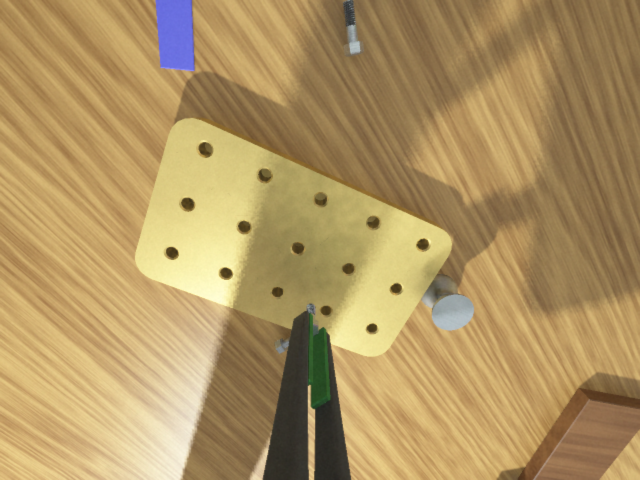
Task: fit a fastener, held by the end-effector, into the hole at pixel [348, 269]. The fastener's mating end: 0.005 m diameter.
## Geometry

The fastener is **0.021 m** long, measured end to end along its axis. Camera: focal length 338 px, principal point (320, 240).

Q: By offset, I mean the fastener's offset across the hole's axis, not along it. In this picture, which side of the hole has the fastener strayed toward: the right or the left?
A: It has strayed toward the left.
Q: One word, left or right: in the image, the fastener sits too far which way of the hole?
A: left
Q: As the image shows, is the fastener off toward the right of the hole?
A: No
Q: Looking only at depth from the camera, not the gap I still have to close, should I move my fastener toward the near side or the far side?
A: Toward the near side.
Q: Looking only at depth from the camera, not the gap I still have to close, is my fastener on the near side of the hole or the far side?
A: It's on the far side.
